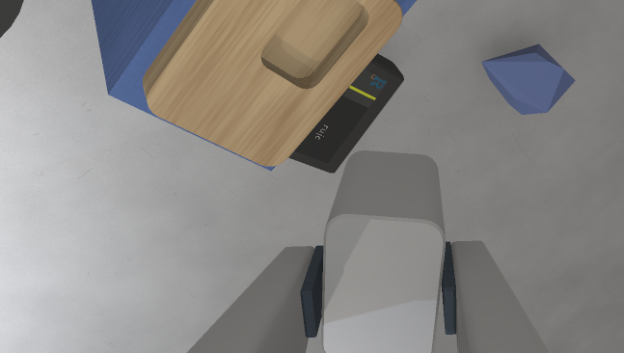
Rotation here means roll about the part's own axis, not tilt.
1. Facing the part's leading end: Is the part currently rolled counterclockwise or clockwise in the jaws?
counterclockwise

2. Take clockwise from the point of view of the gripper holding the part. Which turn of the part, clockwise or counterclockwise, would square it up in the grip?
counterclockwise

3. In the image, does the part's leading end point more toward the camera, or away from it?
away

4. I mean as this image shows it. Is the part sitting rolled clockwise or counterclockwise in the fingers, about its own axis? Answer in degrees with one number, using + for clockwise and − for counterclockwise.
7

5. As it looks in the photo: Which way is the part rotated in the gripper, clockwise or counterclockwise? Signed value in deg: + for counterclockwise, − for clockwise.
-7
